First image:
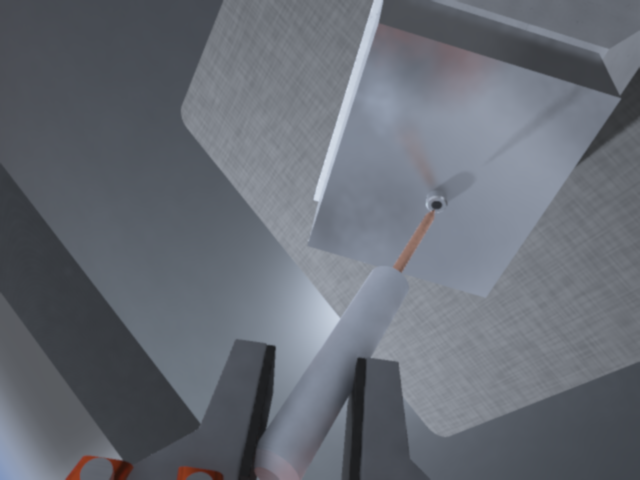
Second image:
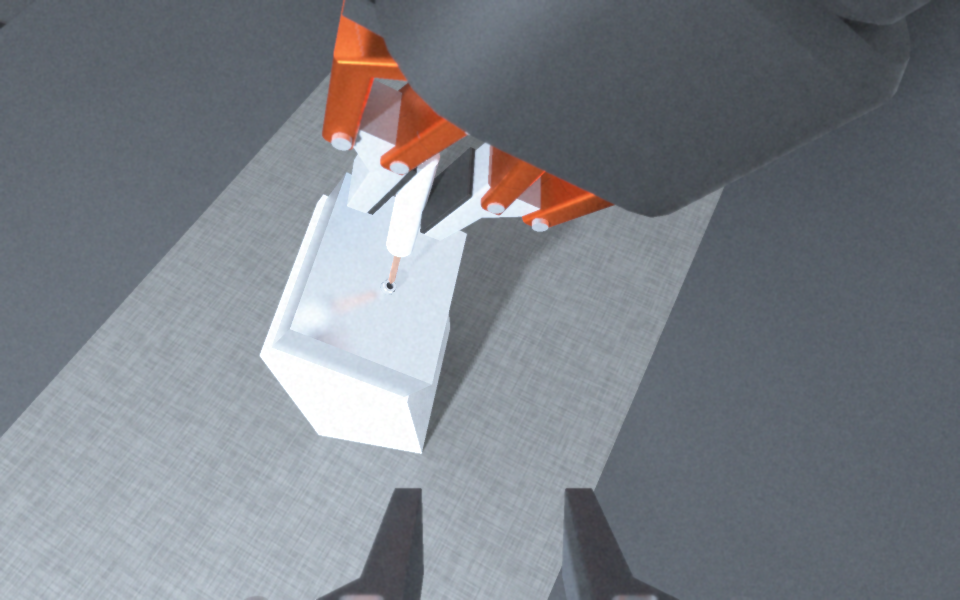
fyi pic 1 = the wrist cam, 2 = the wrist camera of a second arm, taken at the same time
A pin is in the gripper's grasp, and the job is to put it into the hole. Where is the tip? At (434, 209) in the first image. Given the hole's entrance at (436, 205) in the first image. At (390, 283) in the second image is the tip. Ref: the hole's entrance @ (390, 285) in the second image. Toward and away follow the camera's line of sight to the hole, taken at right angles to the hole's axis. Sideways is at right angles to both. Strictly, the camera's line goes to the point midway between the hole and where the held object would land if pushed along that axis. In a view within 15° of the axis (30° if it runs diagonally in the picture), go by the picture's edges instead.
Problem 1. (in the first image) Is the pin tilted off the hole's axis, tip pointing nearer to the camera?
no
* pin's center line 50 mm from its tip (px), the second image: (407, 216)
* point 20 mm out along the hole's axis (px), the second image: (413, 267)
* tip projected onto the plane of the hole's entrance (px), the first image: (434, 205)
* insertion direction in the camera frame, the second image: [-0.53, 0.32, 0.79]
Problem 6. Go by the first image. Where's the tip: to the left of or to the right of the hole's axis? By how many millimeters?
left, 0.6 mm
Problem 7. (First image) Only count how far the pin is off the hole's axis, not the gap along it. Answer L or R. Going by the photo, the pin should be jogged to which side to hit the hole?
R
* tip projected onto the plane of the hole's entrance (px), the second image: (388, 285)
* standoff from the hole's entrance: 2.1 mm
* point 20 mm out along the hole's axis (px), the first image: (436, 255)
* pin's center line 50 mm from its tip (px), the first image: (355, 337)
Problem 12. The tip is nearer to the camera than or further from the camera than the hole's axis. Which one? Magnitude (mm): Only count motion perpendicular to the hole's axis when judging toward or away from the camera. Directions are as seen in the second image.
nearer, 0.5 mm
